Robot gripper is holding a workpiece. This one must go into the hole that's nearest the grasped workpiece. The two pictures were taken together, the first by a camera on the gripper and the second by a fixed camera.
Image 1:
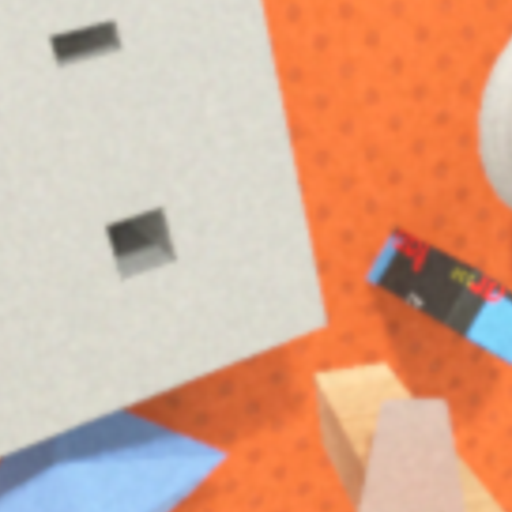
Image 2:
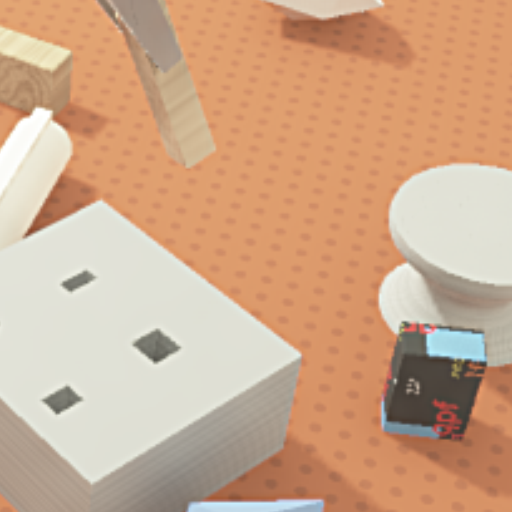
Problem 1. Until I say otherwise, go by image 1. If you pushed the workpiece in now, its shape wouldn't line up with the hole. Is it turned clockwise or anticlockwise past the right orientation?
It's turned clockwise past it.

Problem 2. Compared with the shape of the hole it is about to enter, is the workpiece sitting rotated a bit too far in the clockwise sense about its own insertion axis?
Yes

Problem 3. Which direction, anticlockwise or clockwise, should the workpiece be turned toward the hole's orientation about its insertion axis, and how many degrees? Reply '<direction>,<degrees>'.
anticlockwise,8

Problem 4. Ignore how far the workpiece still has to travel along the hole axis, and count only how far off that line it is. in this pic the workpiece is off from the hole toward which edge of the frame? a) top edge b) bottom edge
b

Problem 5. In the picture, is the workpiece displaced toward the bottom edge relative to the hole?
Yes

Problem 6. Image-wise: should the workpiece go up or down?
Up

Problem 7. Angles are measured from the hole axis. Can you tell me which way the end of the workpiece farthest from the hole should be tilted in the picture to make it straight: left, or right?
Right

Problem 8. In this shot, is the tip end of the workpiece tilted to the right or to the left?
It's tilted to the right.

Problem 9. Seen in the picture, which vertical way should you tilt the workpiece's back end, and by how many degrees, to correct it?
Down, 10°

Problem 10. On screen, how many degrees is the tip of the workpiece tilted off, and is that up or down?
10°, down

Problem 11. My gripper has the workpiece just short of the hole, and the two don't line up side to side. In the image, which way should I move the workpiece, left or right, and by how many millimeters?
Left, 2.8 mm

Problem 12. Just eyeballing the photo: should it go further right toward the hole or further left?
It should go further left.
